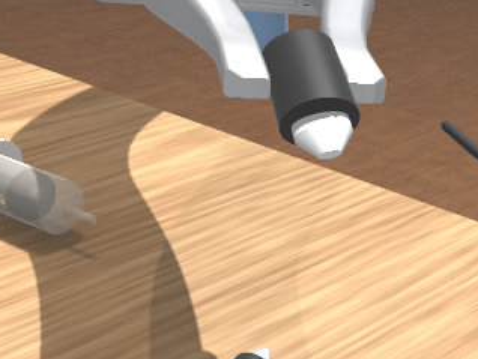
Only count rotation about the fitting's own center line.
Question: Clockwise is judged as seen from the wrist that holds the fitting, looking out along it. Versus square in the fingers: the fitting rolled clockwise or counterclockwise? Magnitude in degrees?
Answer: Clockwise, 16.2 deg
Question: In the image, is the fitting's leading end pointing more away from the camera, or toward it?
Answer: Toward
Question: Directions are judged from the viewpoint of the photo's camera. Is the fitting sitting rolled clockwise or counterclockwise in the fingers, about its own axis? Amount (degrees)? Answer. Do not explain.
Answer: Counterclockwise, 16.2 deg
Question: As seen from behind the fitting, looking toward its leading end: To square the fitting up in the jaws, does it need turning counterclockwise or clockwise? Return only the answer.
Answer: Counterclockwise
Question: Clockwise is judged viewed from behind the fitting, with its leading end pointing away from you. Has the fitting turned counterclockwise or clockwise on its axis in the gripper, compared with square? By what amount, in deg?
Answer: Clockwise, 16.2 deg
